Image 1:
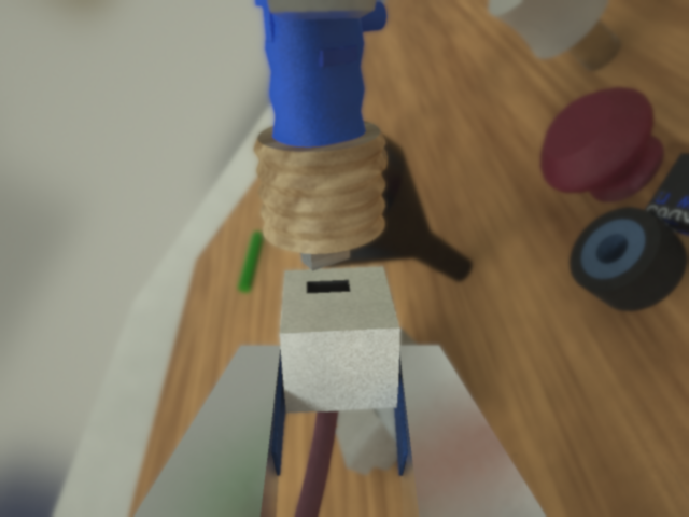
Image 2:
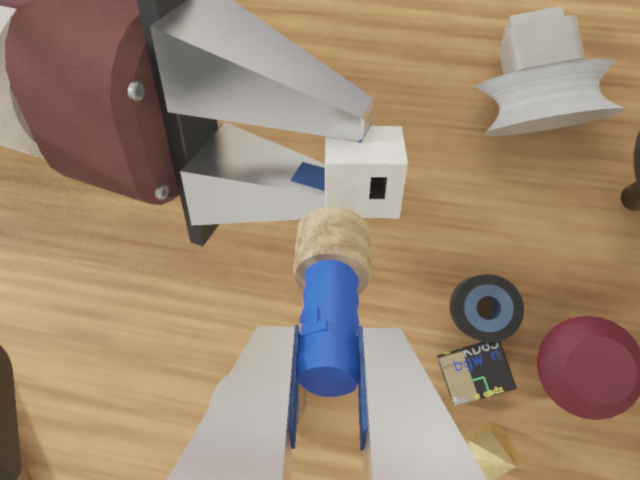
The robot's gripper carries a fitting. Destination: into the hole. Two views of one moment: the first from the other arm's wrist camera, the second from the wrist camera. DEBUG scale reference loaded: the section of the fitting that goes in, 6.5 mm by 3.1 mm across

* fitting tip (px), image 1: (325,260)
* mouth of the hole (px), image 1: (328,286)
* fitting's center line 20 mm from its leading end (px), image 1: (318,125)
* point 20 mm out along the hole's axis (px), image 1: (324,176)
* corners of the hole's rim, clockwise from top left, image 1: (306,281), (348,279), (350,291), (306,293)
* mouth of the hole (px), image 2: (377,188)
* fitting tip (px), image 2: (334,217)
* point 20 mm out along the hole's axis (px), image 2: (383,246)
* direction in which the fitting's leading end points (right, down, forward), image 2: [0.06, -0.71, 0.70]
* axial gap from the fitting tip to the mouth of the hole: 10.9 mm
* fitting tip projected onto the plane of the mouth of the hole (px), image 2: (334,187)
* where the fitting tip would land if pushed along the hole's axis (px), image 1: (328,322)
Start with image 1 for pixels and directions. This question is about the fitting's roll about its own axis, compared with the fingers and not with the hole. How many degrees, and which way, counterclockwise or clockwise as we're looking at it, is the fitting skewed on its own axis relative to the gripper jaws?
30 degrees counterclockwise
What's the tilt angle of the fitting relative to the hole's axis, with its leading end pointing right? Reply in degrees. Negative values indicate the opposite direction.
1
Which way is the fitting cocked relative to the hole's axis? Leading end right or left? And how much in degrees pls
1° right
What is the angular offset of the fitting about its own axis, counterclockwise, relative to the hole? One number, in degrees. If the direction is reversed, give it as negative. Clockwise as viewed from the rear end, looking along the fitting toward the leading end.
30
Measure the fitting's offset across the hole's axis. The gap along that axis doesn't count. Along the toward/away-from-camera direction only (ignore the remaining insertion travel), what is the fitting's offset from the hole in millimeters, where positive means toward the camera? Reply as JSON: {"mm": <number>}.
{"mm": 11.0}
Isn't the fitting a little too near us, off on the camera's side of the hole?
Yes
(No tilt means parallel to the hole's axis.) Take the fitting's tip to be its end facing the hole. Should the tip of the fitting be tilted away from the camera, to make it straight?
No
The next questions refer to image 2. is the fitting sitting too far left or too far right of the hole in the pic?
too far left
